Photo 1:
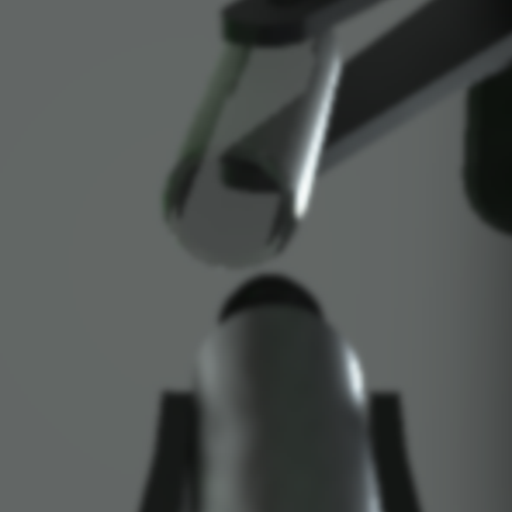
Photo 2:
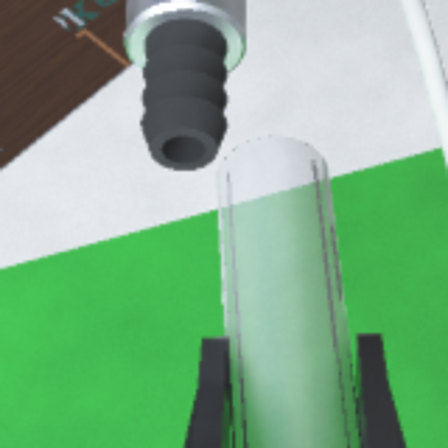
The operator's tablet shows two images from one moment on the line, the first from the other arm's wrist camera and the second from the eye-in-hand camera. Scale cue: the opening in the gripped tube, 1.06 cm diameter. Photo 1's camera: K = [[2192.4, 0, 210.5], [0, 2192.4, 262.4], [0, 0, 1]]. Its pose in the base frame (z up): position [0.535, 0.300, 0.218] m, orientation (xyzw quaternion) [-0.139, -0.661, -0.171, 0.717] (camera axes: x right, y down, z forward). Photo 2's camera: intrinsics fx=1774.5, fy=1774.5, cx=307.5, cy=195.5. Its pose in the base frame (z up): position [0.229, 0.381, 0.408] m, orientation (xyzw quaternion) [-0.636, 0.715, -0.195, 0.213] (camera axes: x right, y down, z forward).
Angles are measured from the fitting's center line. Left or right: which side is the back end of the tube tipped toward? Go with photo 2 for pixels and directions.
Right
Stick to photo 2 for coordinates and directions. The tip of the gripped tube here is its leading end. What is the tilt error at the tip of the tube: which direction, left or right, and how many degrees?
Left, 3°
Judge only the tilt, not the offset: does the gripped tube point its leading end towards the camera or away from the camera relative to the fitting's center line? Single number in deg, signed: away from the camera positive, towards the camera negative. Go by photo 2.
+8
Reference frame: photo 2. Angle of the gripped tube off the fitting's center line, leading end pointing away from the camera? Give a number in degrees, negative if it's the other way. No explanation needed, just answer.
+8
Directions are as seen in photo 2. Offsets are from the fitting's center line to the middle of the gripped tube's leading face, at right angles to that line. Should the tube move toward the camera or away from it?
toward
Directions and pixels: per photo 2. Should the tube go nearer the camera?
Yes
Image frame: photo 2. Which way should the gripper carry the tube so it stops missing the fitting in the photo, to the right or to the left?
It should carry it to the left.
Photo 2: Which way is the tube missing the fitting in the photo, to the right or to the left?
It's missing it to the right.
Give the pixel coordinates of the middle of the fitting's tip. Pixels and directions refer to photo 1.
(270, 311)
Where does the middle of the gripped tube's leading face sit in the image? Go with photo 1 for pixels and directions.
(230, 207)
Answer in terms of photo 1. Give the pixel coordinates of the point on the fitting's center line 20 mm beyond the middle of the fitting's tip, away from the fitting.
(265, 238)
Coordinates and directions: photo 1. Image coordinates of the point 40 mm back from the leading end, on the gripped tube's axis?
(276, 70)
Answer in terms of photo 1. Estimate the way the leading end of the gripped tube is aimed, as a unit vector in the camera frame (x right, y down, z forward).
[-0.14, 0.40, -0.90]
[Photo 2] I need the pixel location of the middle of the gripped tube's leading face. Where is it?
(272, 175)
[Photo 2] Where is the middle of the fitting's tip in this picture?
(183, 149)
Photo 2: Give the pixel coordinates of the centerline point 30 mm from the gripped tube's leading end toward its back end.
(290, 374)
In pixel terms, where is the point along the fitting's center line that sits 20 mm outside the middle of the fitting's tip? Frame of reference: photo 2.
(180, 293)
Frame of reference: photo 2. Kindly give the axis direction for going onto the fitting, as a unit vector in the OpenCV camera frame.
[-0.03, -0.79, 0.61]
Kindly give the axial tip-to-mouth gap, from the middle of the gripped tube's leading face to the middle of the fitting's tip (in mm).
1.1 mm
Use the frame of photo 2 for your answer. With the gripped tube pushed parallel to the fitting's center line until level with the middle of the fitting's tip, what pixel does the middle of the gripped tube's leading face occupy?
(272, 168)
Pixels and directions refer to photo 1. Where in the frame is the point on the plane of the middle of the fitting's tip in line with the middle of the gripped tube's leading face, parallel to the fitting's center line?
(230, 211)
